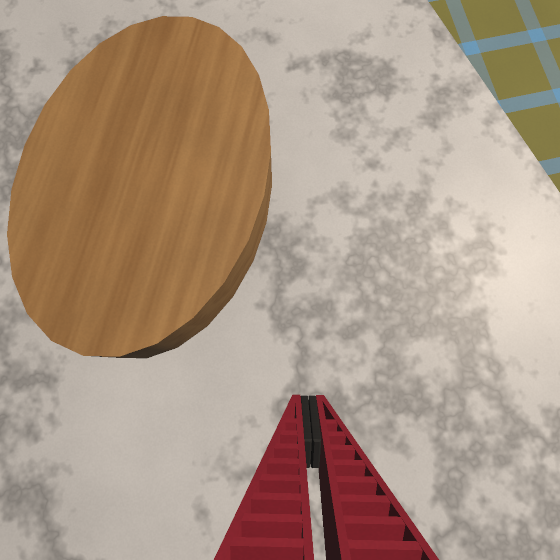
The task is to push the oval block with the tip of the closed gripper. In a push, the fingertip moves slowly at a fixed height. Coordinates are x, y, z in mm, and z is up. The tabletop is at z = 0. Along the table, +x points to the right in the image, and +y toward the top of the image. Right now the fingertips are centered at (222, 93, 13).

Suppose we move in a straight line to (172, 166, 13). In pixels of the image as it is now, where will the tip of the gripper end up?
(171, 204)

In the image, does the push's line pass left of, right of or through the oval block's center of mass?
Through it

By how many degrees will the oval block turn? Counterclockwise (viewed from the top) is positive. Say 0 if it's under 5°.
0

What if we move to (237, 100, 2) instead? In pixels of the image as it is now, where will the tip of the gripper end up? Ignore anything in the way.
(348, 384)

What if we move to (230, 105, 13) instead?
(330, 371)
